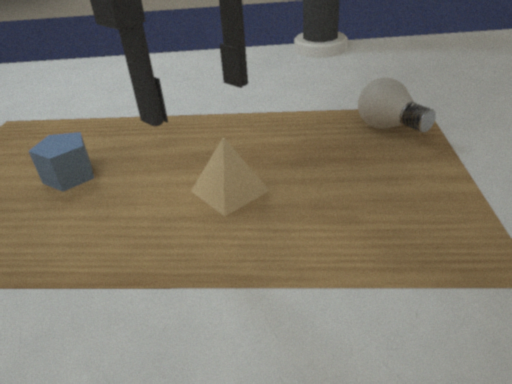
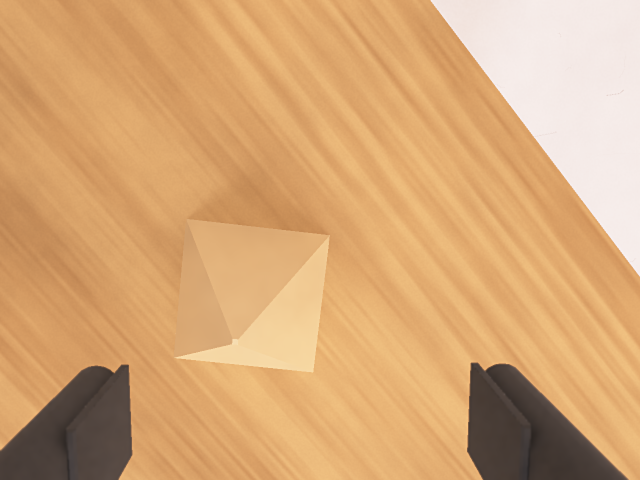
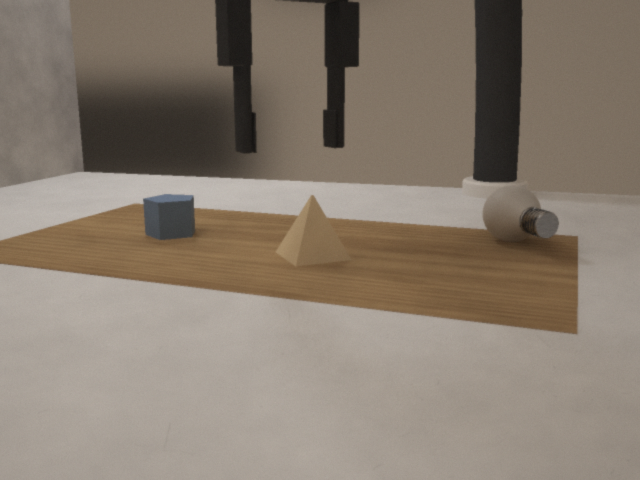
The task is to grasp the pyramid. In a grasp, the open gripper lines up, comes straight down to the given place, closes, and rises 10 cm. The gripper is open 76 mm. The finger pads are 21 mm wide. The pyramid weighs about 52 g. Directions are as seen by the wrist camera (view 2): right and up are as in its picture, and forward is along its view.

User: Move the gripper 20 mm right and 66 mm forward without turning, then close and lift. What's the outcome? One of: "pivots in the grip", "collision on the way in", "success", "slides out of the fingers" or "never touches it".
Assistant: collision on the way in
